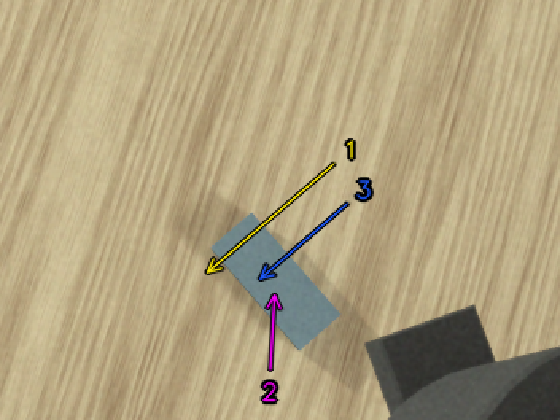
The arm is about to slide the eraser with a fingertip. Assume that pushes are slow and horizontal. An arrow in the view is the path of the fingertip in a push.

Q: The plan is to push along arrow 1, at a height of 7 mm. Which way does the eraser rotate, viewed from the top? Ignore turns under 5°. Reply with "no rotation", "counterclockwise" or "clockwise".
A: counterclockwise
